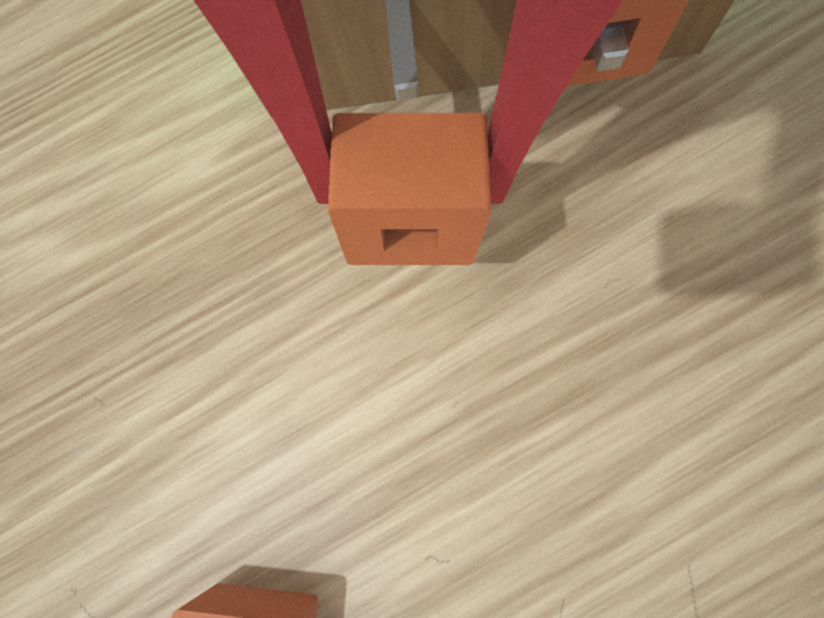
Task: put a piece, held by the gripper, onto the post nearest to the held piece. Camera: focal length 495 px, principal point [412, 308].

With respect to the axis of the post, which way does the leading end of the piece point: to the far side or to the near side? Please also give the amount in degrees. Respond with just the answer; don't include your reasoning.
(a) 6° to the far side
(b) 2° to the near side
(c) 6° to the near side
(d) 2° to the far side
d

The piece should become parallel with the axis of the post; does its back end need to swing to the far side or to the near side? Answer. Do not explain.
Far side

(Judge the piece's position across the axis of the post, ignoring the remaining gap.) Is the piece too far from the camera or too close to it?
Too close to the camera, by 7.8 mm.

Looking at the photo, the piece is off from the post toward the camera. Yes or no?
Yes

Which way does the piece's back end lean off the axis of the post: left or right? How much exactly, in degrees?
Left, 5°

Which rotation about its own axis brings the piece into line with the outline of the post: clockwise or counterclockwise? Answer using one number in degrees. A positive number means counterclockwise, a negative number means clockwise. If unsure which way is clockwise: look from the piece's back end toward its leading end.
6

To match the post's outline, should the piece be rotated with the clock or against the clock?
against
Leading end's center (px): [409, 155]
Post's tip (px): [407, 94]
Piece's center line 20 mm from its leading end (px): [409, 233]
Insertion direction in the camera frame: [-0.09, -0.97, 0.23]
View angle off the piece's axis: 58°
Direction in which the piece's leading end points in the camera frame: [0.00, -0.97, 0.26]
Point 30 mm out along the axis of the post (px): [418, 199]
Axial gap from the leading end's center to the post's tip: 22.4 mm
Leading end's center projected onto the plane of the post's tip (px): [401, 73]
